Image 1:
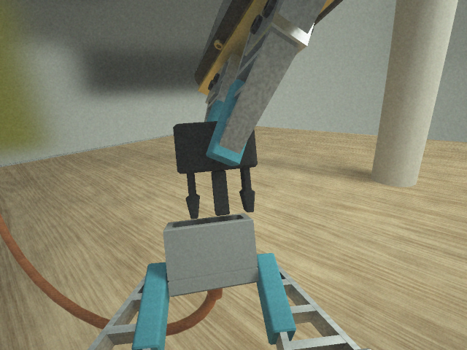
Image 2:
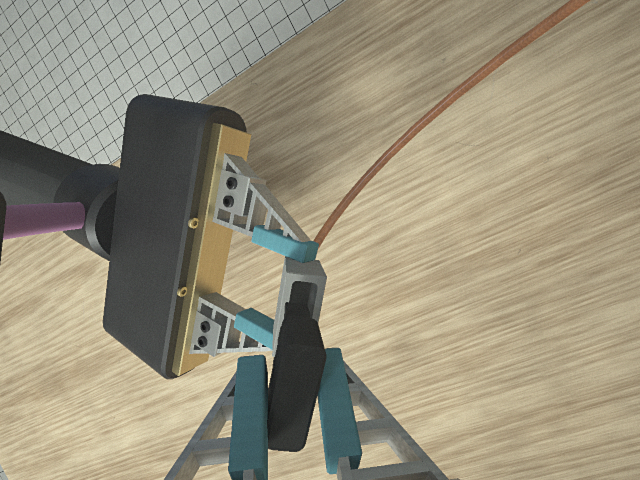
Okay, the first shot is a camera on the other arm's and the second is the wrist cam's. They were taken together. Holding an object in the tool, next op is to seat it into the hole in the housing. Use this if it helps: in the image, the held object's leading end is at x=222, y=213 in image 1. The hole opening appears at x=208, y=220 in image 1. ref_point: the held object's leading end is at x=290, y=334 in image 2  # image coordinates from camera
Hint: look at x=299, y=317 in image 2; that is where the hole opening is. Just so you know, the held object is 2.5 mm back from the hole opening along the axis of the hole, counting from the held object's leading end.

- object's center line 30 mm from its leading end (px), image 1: x=214, y=136
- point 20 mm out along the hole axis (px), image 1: x=203, y=170
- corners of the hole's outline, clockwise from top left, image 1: x=173, y=222, x=239, y=214, x=244, y=218, x=171, y=227
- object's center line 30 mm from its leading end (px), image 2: x=293, y=390
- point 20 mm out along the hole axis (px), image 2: x=303, y=347
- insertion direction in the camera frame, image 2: [-0.11, -0.19, 0.98]
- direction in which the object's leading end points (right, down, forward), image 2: [-0.11, -0.19, 0.98]
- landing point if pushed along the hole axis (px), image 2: x=289, y=331
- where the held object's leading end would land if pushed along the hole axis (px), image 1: x=222, y=220

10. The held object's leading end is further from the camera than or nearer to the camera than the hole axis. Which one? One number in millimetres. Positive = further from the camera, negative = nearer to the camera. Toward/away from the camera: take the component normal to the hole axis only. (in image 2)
+4.6

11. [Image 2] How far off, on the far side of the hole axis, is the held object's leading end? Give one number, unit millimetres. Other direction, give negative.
+4.6

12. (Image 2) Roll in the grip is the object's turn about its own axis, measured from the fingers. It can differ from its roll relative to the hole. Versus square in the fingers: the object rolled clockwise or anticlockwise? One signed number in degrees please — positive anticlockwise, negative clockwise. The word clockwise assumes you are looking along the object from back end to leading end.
-15

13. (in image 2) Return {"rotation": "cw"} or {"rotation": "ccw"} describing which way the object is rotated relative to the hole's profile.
{"rotation": "cw"}

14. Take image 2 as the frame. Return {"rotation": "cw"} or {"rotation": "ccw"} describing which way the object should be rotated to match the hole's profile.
{"rotation": "ccw"}

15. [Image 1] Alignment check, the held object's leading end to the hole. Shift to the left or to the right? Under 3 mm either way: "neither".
left

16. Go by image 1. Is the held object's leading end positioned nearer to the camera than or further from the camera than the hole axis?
nearer
